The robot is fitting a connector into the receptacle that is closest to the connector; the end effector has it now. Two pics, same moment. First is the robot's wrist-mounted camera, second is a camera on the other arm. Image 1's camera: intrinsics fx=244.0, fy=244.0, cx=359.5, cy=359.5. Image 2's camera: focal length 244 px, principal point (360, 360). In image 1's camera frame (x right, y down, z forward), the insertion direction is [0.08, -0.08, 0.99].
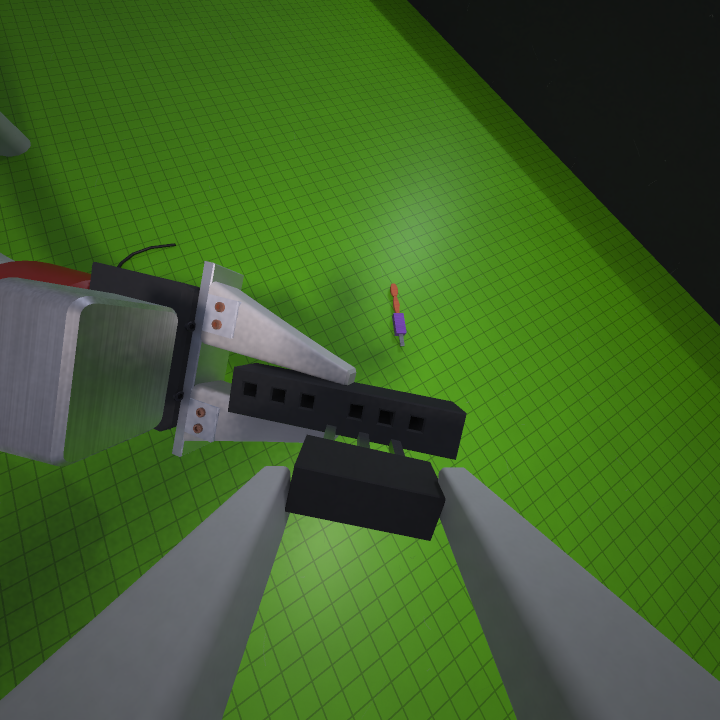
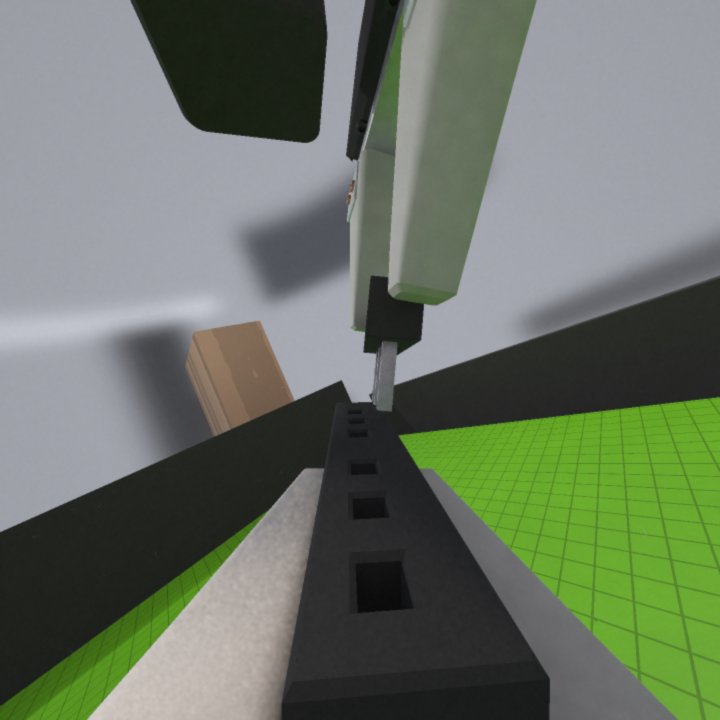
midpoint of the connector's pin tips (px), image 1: (362, 437)
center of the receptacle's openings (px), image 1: (385, 418)
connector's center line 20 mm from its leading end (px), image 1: (364, 473)
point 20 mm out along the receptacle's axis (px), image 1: (387, 438)
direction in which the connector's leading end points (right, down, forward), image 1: [-0.01, -0.21, 0.98]
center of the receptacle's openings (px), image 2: (356, 420)
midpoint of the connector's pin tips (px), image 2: (379, 404)
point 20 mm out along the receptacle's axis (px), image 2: (356, 360)
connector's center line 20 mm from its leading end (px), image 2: (385, 338)
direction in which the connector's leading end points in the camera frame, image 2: [-0.10, 0.99, -0.07]
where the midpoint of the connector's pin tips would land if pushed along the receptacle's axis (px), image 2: (380, 427)
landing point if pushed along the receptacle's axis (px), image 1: (363, 430)
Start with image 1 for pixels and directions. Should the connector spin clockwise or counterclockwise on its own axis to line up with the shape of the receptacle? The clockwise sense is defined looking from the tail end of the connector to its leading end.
counterclockwise
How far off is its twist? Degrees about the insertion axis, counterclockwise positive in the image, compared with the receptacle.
-4
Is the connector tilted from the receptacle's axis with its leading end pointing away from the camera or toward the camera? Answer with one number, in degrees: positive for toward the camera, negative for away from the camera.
7
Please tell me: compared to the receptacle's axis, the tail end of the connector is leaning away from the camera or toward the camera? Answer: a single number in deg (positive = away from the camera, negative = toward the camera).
7
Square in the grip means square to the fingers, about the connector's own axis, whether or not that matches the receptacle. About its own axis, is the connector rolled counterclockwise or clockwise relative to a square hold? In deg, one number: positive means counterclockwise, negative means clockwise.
-13
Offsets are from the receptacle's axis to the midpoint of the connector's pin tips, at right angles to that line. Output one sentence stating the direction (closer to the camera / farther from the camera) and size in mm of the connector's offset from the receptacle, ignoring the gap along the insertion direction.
The connector is 5.5 mm farther from the camera.
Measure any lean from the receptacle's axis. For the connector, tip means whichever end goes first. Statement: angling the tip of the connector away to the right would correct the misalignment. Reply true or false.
true
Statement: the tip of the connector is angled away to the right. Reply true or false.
false
